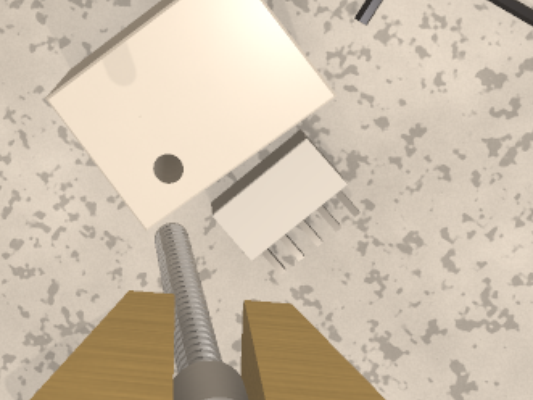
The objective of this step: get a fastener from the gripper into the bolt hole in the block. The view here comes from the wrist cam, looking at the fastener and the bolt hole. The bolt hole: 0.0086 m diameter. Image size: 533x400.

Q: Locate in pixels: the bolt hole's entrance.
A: [168, 168]

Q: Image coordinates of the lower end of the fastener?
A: [171, 237]

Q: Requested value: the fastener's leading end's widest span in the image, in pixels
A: 34

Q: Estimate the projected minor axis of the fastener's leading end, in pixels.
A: 30

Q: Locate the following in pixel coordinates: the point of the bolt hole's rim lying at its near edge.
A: [169, 154]

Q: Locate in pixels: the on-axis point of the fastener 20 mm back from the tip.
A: [186, 307]

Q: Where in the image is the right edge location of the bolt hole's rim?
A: [183, 170]

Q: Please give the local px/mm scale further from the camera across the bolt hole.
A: 3.4

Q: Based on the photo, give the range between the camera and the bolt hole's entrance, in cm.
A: 16.2 cm

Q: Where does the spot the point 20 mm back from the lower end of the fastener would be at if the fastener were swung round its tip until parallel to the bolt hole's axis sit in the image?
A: [169, 296]

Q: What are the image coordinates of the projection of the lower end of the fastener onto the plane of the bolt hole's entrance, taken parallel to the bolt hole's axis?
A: [173, 177]

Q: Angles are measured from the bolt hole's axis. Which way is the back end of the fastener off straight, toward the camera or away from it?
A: Away from the camera, by 6°.

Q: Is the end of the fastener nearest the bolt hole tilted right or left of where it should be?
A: left

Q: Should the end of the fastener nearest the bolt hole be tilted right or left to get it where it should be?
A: right

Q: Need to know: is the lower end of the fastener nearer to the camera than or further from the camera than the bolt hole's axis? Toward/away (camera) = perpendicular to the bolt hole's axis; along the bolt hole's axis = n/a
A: further

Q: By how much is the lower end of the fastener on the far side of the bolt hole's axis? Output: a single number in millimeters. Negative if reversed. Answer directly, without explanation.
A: 2.5

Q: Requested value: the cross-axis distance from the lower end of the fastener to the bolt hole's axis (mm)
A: 3.0
